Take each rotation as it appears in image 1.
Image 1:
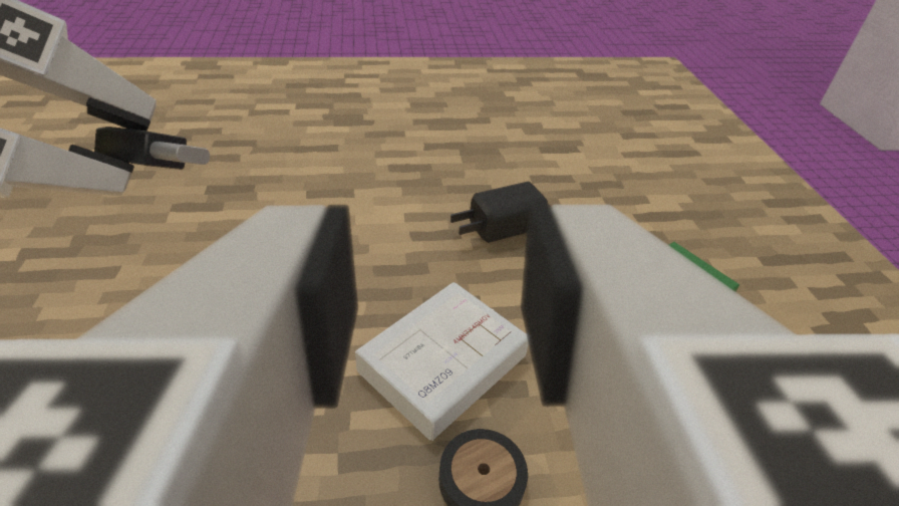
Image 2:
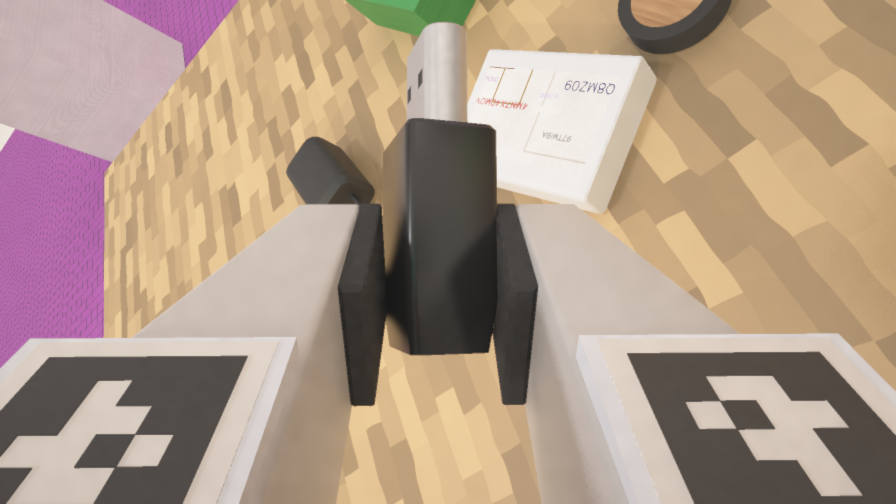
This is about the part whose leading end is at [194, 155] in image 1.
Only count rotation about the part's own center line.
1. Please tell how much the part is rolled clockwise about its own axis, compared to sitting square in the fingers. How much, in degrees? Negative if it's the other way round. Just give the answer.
-16
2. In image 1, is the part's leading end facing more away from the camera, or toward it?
Toward
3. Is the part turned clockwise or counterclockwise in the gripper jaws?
Counterclockwise
